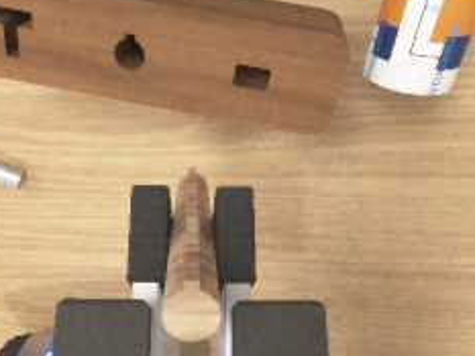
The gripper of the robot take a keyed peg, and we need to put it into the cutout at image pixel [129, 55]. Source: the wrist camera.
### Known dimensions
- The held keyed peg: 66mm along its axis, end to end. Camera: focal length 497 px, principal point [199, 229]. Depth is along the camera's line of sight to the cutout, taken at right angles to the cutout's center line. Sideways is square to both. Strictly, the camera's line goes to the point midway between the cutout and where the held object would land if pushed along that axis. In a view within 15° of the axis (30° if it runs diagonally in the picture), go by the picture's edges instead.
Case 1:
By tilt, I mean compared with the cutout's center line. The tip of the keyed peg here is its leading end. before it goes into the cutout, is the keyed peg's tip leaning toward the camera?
no

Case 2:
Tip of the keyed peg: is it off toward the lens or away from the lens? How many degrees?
Away from the lens, 18°

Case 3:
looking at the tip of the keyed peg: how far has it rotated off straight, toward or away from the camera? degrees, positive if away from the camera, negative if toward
+18°

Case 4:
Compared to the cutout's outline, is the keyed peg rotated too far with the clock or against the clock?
against

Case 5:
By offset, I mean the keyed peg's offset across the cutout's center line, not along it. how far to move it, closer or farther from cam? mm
closer, 9.3 mm

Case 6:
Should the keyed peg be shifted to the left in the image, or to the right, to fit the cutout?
It should be shifted to the left.
